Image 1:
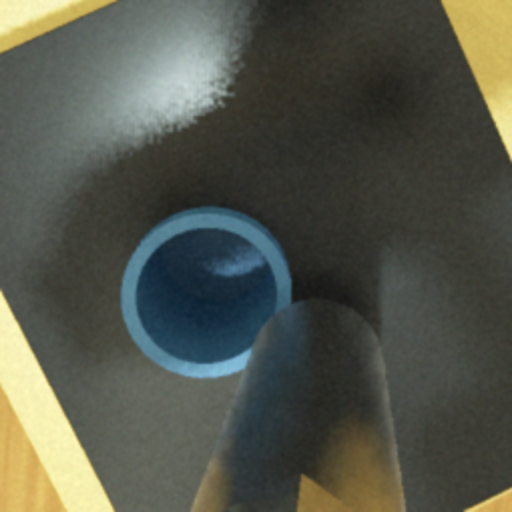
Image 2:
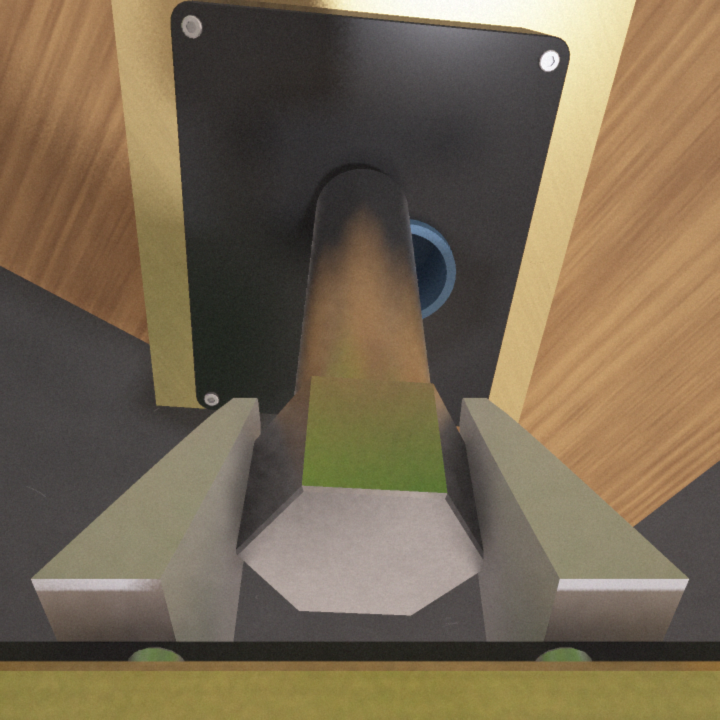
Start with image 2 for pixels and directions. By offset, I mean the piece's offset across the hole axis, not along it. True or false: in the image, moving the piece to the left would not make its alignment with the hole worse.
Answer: False
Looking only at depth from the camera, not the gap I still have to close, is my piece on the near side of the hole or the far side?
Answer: It's on the near side.
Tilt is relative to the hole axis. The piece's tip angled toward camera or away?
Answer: toward
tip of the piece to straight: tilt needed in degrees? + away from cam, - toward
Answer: +9°
